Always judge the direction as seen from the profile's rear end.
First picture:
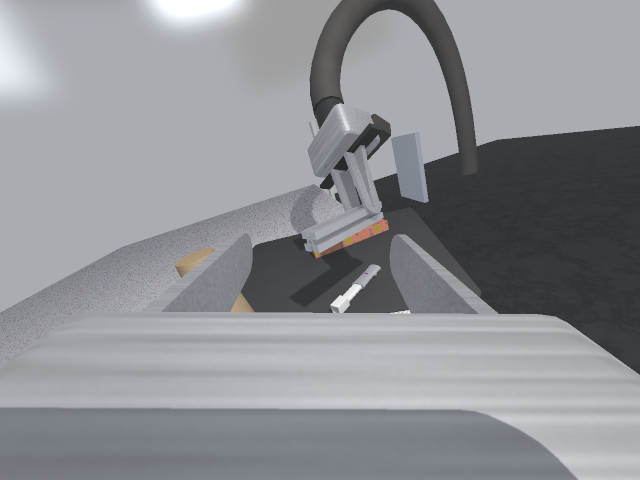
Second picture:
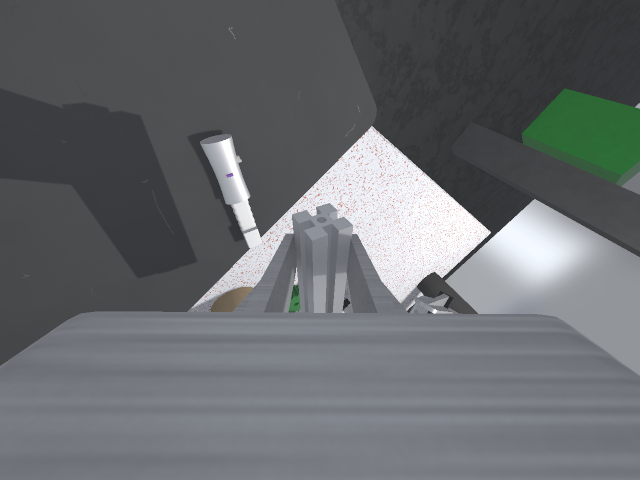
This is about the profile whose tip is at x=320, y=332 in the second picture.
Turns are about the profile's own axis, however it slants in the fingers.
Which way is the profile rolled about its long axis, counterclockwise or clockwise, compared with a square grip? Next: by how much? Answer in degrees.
Counterclockwise, 29.7°
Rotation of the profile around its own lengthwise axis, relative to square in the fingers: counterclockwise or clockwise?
Counterclockwise
